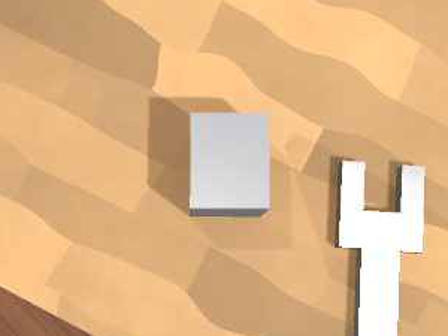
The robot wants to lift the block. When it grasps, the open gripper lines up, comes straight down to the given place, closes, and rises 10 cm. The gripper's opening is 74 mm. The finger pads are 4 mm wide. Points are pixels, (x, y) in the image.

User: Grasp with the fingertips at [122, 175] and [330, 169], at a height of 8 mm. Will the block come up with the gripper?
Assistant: Yes
